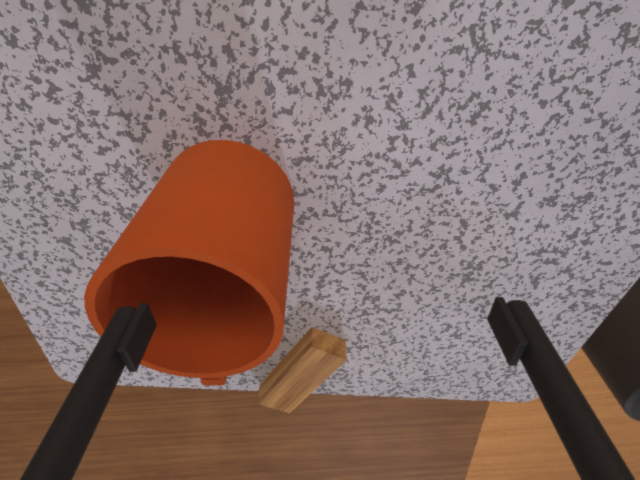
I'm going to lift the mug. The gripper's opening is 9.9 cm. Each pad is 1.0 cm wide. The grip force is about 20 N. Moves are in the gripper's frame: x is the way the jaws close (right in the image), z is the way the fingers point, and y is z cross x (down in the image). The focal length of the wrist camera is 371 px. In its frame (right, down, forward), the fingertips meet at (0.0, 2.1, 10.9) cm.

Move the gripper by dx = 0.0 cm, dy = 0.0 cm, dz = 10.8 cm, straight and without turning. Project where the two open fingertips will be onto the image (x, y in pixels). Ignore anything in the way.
(224, 156) and (413, 153)

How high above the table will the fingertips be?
-0.1 cm

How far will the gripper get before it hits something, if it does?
About 4.2 cm

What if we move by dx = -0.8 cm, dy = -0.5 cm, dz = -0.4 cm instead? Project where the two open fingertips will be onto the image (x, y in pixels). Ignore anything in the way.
(115, 310) and (472, 304)

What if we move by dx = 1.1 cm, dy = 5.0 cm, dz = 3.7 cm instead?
(236, 325) and (454, 322)

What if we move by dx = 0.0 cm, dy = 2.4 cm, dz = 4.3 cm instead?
(204, 274) and (437, 270)

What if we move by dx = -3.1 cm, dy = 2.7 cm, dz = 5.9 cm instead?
(147, 255) and (360, 252)
